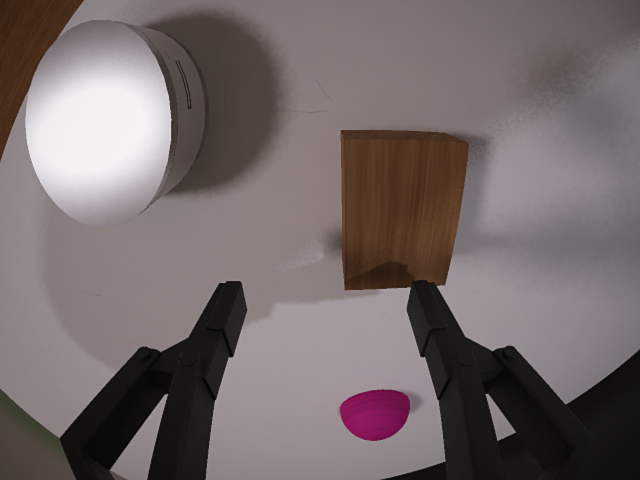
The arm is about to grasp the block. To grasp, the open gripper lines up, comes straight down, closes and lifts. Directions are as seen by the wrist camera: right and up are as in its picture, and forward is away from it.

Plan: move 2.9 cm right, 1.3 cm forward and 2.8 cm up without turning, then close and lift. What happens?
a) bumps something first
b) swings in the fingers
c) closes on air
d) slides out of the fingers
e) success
e
